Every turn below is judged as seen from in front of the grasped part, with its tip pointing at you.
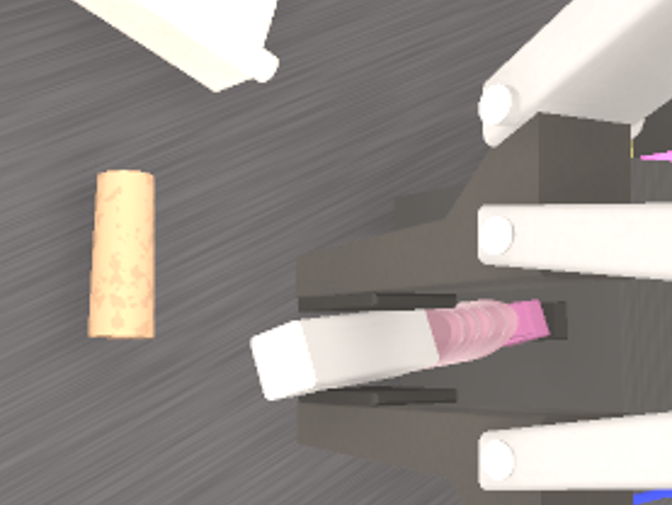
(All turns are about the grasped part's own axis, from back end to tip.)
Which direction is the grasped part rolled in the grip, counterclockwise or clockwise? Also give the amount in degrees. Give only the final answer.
clockwise, 15.0°
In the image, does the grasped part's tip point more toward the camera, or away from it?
away
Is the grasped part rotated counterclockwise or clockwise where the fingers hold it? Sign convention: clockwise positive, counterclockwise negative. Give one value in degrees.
15.0
